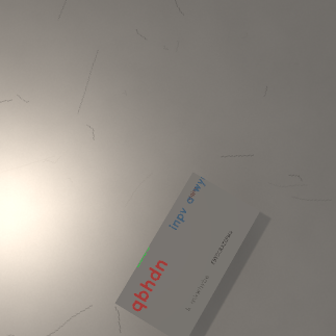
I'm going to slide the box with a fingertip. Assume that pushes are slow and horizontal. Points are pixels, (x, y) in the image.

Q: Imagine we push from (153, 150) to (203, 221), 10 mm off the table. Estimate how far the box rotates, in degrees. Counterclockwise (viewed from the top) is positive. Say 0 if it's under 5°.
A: -32

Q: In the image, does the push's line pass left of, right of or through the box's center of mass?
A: Right of it

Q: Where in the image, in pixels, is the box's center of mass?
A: (187, 255)

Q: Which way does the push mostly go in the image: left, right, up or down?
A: down
